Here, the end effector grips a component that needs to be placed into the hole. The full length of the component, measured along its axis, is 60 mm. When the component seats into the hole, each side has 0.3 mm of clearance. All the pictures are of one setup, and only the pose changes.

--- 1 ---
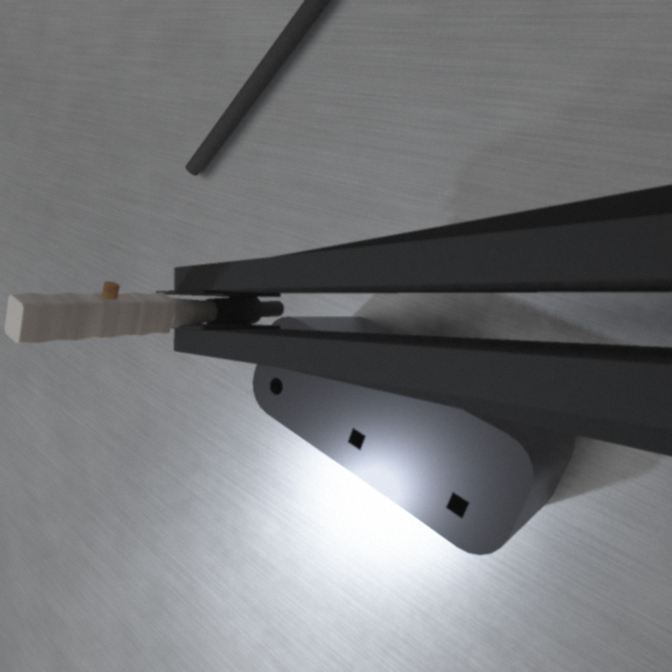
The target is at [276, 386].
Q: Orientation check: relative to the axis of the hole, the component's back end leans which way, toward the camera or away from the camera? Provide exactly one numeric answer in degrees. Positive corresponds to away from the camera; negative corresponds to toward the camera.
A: 0

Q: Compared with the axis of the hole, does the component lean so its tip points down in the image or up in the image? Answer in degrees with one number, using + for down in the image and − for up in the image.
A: -2
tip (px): [278, 308]
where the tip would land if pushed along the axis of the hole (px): [296, 308]
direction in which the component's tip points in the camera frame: [0.59, -0.07, 0.80]

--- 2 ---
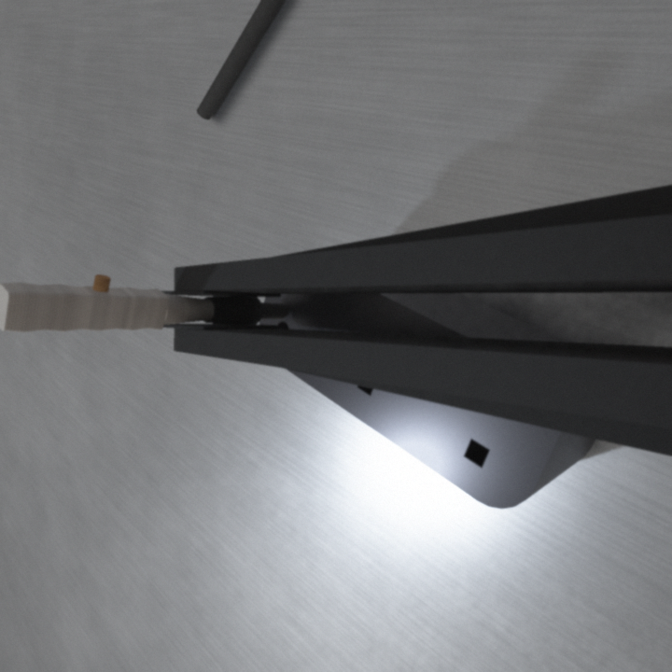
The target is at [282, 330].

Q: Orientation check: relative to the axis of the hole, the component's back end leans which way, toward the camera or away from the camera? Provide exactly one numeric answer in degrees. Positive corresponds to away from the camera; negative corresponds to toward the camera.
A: 0

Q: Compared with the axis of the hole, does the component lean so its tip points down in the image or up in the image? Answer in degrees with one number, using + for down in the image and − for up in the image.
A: 2
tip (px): [281, 311]
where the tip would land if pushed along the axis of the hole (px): [282, 311]
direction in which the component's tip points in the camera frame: [0.65, -0.03, 0.76]

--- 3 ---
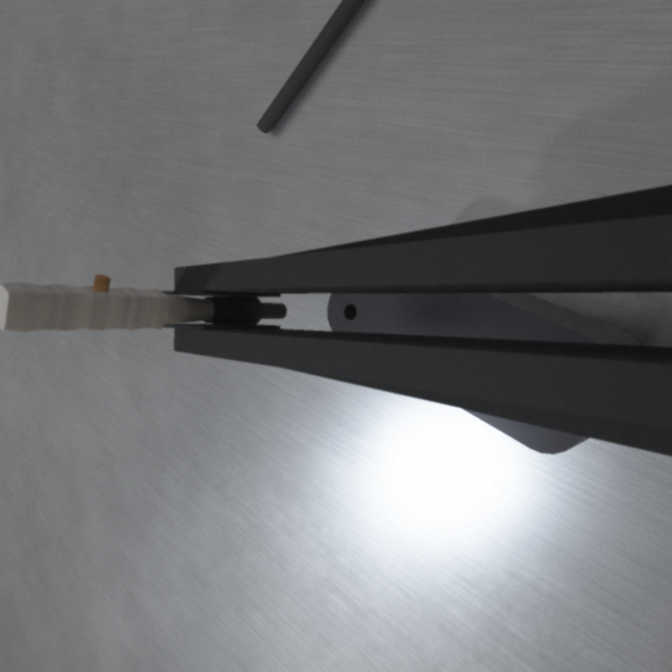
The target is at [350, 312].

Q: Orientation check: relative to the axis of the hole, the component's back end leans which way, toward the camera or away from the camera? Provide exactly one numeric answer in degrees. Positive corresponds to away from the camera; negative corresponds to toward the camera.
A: 0

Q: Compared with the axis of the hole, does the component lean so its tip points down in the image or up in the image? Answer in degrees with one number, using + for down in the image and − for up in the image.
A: 0
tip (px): [281, 311]
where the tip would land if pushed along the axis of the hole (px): [350, 312]
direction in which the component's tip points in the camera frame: [0.65, -0.03, 0.76]

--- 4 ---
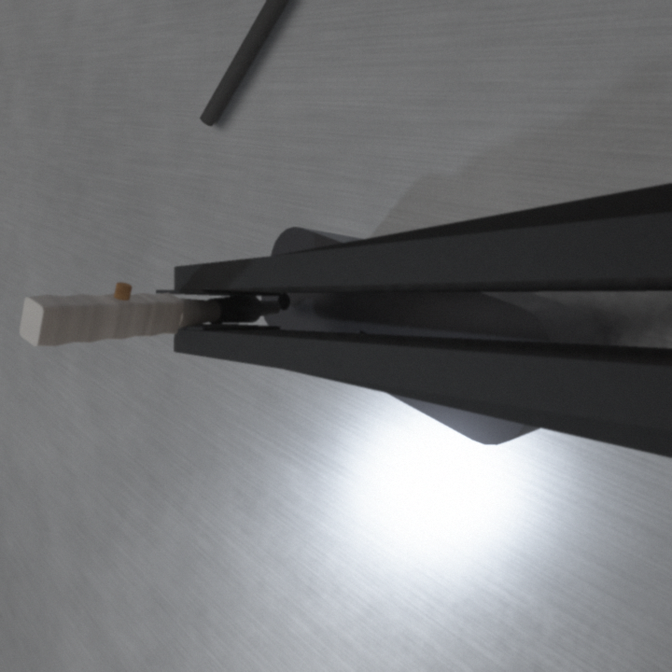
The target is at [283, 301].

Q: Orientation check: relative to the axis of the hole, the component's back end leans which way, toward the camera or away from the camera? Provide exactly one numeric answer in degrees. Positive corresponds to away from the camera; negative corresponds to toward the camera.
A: -10

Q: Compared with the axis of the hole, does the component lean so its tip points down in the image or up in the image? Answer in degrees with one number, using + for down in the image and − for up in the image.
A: -3
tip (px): [274, 307]
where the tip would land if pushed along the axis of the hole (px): [286, 307]
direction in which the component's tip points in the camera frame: [0.51, -0.08, 0.85]

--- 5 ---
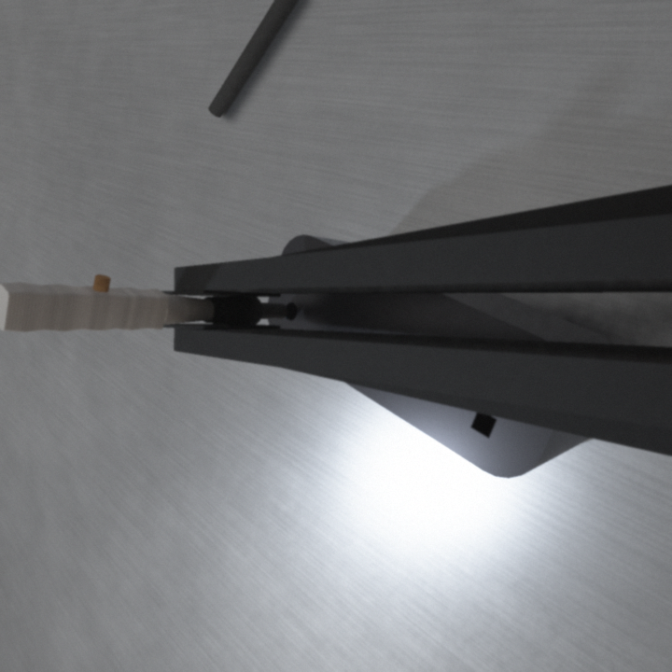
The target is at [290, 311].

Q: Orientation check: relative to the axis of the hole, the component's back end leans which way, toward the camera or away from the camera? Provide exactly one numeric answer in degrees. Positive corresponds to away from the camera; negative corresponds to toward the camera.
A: 0

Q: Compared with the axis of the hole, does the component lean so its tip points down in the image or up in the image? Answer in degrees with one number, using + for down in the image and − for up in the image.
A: 0
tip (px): [281, 311]
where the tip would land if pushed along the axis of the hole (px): [290, 311]
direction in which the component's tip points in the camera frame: [0.65, -0.03, 0.76]

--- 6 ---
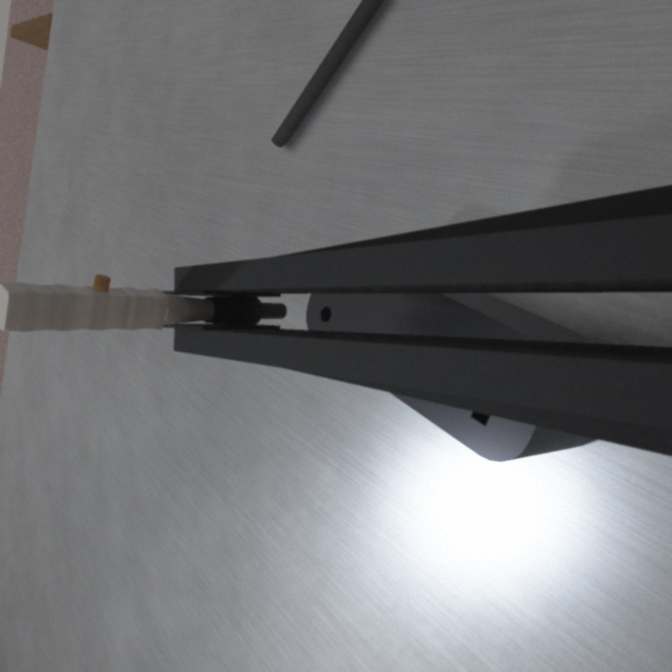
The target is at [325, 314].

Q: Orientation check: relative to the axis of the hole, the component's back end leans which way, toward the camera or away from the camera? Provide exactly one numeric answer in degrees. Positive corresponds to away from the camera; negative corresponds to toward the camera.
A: -7

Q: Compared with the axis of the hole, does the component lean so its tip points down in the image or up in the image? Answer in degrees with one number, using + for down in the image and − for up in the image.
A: -3
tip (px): [281, 311]
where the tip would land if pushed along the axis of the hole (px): [345, 317]
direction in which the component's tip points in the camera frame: [0.65, -0.03, 0.76]
